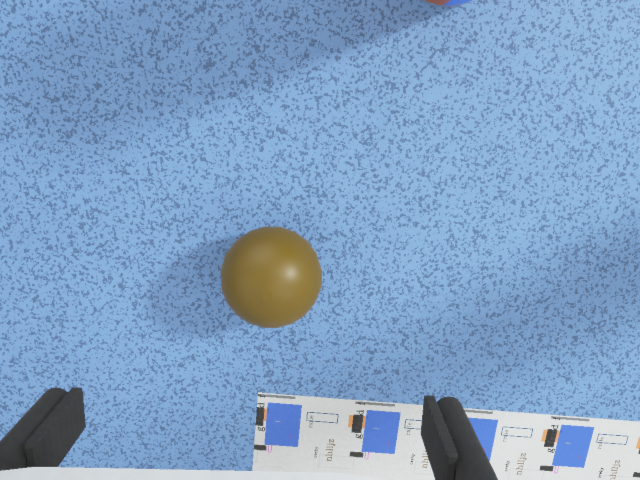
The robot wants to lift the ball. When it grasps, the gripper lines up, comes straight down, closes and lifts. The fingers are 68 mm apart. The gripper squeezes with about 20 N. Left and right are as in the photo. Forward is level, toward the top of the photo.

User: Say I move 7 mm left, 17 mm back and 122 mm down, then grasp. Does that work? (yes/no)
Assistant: no
